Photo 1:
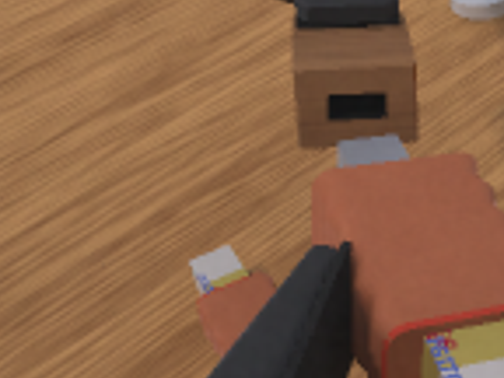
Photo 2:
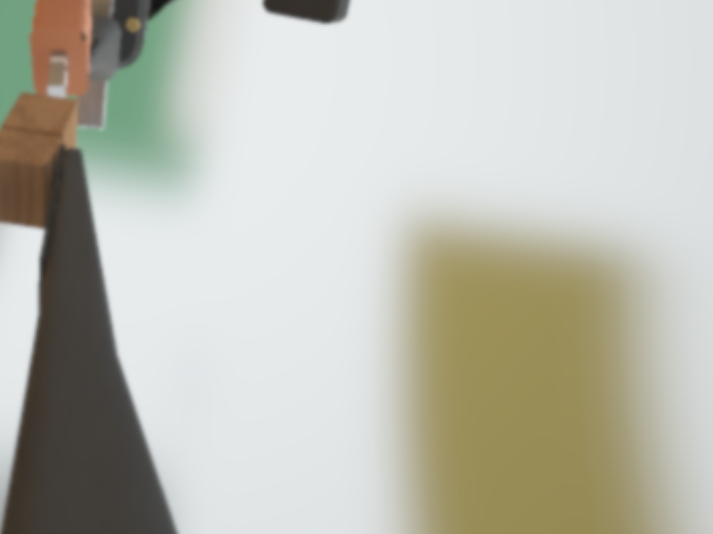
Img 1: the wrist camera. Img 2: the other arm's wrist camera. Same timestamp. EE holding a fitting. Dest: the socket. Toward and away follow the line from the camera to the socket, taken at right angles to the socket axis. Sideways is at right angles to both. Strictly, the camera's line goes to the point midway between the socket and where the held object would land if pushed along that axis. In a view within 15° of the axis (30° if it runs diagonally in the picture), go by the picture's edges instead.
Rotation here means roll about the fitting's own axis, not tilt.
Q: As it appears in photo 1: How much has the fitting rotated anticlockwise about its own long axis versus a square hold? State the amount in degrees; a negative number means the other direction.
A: -5
